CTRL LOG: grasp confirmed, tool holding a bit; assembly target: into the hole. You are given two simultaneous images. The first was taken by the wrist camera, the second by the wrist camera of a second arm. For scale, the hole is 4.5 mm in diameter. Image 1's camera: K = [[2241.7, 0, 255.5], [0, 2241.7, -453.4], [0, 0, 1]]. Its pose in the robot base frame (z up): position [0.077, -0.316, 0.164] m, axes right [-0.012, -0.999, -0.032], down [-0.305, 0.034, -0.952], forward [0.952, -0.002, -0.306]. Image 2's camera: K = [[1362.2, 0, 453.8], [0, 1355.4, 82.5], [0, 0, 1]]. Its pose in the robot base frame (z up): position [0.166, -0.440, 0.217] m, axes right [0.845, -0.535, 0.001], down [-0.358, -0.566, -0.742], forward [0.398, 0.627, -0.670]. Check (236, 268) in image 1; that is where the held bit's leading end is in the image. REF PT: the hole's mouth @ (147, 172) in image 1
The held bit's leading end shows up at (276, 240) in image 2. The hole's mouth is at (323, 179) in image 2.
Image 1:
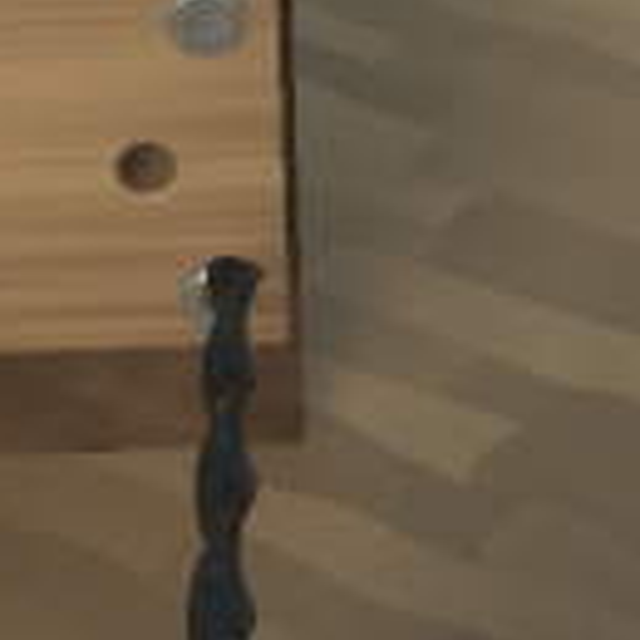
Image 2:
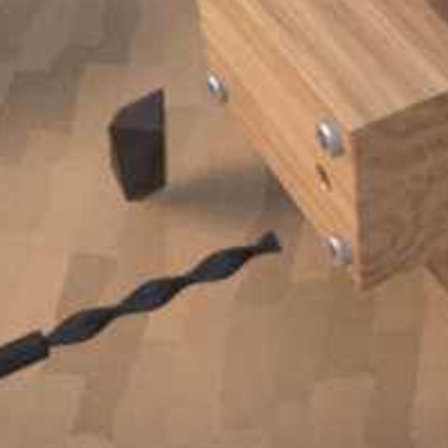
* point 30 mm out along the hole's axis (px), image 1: (132, 436)
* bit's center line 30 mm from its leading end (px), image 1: (223, 585)
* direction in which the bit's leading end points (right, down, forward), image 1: [0.02, -0.33, 0.94]
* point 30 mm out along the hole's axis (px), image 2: (142, 258)
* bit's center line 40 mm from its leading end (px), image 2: (13, 356)
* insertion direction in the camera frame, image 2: [0.84, -0.36, 0.40]
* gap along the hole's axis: 11.6 mm
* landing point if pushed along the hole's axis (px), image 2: (345, 209)
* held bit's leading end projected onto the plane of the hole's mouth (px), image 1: (235, 176)
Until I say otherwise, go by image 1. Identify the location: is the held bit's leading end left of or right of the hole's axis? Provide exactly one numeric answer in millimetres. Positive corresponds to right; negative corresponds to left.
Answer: 6.8
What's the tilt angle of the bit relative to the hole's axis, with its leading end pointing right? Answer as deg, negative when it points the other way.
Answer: 2
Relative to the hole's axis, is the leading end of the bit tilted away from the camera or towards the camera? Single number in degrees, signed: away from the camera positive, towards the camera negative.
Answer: -2
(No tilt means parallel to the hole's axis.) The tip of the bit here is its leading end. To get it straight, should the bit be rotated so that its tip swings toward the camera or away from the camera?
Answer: Away from the camera
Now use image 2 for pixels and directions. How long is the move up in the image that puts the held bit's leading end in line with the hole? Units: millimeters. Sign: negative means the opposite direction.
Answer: 5.6
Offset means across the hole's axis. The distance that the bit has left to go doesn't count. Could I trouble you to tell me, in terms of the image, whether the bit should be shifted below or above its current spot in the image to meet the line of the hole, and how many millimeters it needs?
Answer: Above, 5.6 mm
